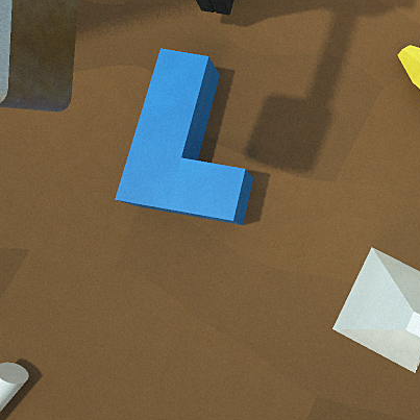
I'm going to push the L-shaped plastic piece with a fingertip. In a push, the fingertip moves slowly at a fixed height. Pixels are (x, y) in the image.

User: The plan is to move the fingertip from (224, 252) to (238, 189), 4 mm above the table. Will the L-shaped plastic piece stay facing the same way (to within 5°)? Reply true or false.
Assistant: false
